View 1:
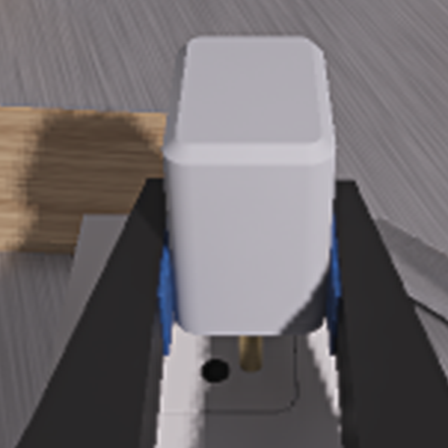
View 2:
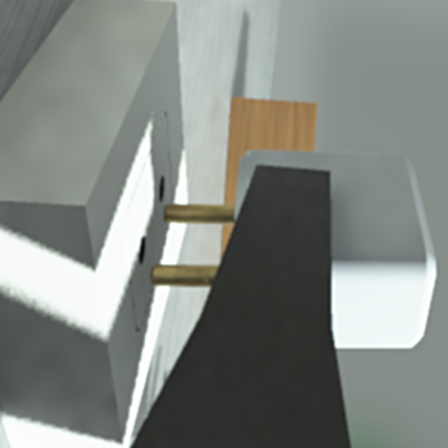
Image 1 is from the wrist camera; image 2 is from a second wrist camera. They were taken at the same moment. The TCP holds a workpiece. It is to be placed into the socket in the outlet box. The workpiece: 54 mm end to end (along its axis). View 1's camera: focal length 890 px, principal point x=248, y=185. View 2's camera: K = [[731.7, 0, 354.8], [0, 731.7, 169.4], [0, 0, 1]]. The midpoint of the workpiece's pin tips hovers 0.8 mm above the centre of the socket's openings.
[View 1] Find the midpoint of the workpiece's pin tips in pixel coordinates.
x=251, y=329

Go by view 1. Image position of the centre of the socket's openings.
x=216, y=332

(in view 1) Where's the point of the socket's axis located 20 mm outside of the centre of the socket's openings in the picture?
x=214, y=258

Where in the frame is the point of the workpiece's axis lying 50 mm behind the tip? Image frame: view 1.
x=249, y=108

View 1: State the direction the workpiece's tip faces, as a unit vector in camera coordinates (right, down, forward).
[0.01, 0.81, 0.58]

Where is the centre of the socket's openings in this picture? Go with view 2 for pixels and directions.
x=152, y=217

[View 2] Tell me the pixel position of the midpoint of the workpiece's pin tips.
x=158, y=242

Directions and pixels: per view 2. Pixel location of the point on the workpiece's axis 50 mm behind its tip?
x=397, y=246

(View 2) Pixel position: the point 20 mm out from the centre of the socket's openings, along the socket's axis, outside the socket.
x=252, y=224

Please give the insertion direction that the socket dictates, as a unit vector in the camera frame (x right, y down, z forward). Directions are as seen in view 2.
[-1.00, -0.07, -0.07]

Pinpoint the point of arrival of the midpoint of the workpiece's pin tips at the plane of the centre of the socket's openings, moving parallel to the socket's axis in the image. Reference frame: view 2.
x=154, y=242

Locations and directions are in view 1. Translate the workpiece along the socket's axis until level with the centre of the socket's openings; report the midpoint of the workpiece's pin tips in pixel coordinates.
x=251, y=332

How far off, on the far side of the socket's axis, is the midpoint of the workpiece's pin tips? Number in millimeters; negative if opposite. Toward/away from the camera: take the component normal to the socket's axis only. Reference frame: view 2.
+4.5

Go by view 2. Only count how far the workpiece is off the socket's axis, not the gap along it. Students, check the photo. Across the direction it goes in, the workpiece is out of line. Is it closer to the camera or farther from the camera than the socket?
Farther

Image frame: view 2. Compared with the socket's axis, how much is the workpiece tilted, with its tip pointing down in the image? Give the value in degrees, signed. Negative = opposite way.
+3

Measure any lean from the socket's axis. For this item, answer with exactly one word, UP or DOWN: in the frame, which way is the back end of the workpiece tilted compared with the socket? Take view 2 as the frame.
UP

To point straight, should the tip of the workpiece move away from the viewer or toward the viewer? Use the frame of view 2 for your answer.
away

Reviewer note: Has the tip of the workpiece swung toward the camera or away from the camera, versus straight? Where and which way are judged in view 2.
The tip has swung 2° toward the camera.
